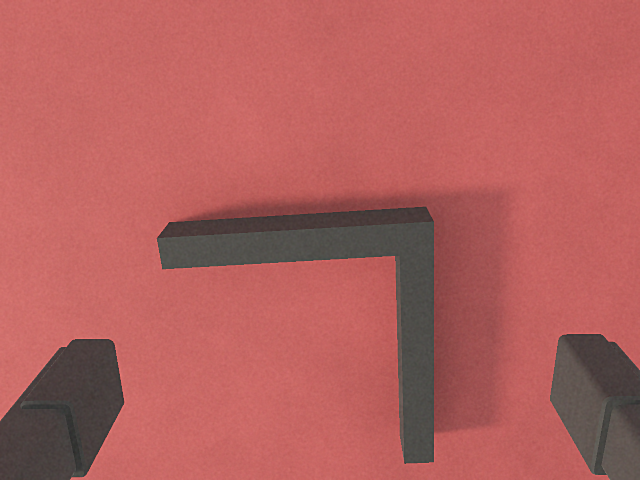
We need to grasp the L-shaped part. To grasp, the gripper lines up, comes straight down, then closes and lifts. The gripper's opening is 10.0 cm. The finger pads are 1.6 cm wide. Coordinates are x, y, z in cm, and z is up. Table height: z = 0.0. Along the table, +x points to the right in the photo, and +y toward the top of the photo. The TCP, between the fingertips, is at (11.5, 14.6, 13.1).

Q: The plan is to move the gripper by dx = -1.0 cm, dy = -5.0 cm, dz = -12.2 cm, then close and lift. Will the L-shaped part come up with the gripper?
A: No

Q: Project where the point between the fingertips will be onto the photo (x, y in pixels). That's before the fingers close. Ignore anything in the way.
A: (309, 312)

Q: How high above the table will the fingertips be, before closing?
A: 0.9 cm
